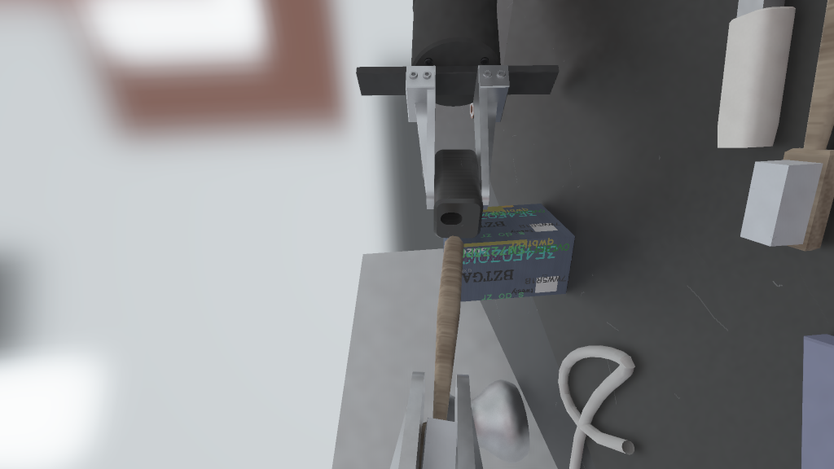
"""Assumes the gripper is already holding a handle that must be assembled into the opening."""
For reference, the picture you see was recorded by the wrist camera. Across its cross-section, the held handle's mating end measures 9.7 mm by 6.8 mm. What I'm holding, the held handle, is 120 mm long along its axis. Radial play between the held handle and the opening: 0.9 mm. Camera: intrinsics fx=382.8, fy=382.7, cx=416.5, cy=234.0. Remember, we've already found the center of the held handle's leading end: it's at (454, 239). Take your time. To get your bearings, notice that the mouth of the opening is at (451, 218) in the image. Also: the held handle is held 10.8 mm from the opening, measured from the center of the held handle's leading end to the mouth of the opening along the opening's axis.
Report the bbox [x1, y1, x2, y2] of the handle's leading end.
[449, 235, 460, 242]
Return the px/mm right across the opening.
1.9
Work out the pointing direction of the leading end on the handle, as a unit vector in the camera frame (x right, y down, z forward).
[0.13, -0.64, 0.76]
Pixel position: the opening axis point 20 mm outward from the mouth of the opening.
(452, 246)
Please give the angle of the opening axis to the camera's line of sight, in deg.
42°
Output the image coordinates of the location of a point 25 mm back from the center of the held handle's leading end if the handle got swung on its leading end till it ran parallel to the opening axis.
(456, 276)
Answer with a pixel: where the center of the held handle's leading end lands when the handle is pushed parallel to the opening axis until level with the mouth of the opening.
(454, 224)
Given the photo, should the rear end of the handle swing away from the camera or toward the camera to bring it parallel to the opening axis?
away
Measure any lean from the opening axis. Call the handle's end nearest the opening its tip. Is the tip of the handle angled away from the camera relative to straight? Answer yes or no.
yes
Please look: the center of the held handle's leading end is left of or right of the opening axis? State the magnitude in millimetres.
right, 1.3 mm
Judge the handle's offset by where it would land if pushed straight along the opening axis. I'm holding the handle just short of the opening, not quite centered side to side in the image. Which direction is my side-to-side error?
Rightward.
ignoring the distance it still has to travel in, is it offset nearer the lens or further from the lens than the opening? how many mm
further from the lens, 4.4 mm
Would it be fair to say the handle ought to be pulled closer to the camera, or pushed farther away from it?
pulled
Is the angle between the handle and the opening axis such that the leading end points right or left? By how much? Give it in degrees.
right, 5°
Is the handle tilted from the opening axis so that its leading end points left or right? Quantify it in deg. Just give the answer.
right, 5°
